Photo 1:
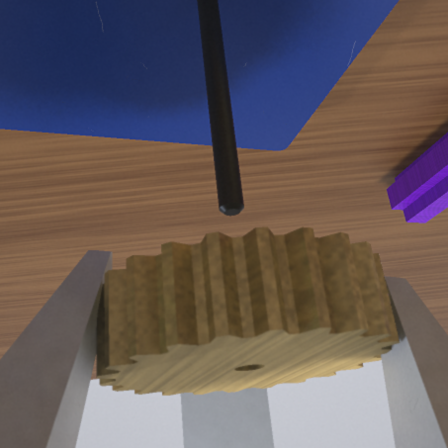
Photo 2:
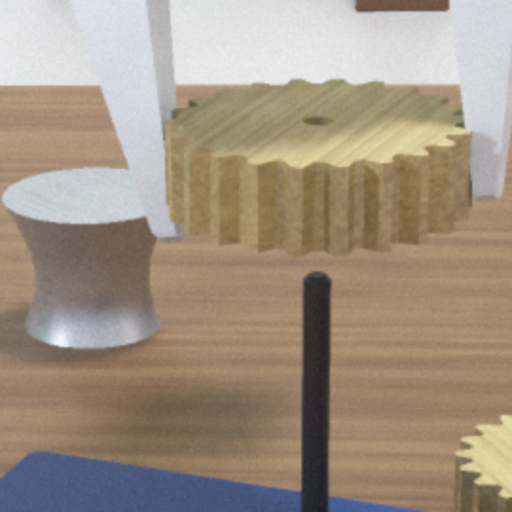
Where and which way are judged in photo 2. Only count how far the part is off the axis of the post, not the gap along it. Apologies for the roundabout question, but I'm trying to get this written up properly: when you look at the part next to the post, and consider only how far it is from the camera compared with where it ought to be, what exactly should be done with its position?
Move it farther from the camera
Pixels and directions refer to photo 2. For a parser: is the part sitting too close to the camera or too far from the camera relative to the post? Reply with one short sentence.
It is too close to the camera.
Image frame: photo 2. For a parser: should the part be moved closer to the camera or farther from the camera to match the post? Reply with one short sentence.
It should be moved farther from the camera.
